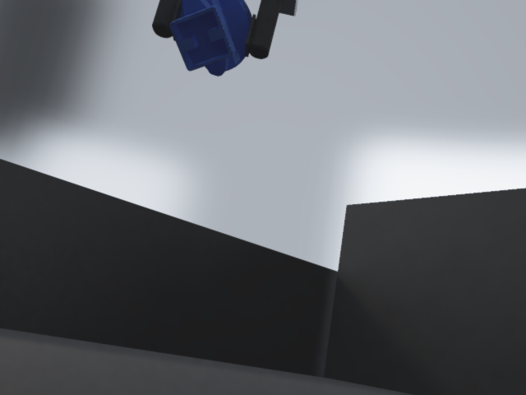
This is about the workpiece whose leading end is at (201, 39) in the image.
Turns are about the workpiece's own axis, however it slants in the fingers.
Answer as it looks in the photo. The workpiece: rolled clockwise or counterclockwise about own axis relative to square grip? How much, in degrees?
counterclockwise, 31°
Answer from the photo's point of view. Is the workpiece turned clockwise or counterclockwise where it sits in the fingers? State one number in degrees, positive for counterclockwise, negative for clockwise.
31
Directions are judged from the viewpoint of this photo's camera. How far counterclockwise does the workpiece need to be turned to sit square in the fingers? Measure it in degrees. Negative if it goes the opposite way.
-31
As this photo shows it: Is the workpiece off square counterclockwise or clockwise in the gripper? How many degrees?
counterclockwise, 31°
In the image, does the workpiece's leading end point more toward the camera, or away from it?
toward
